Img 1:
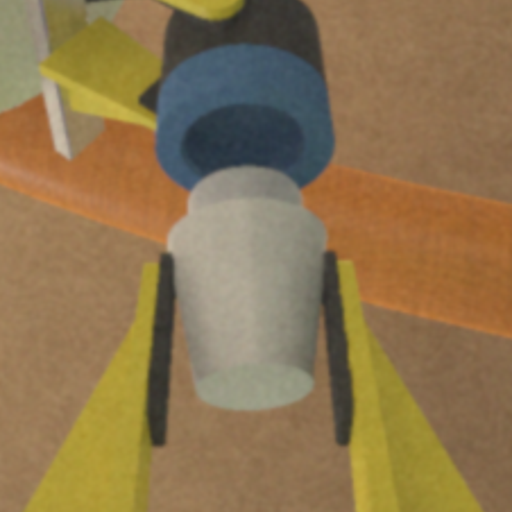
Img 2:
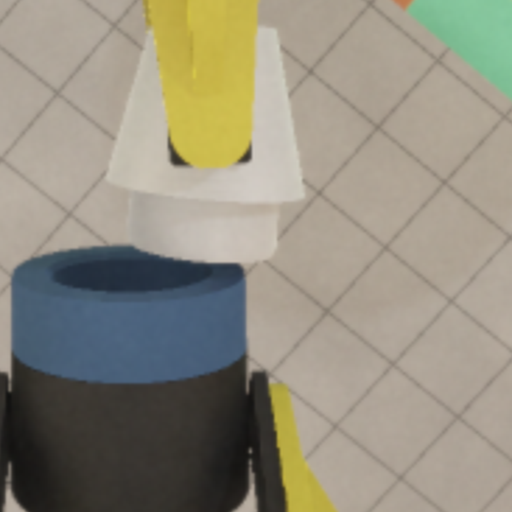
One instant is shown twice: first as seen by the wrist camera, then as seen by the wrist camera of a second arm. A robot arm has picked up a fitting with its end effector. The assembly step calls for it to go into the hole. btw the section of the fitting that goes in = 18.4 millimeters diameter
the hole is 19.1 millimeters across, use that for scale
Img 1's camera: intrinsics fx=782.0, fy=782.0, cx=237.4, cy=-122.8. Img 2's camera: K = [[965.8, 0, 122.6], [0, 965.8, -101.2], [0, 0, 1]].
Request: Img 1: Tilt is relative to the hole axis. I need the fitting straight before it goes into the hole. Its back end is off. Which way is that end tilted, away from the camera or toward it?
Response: Away from the camera.

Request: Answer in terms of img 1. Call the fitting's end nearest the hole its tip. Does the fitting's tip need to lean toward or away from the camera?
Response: It needs to lean away from the camera.

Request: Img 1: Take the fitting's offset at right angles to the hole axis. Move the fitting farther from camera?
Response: No
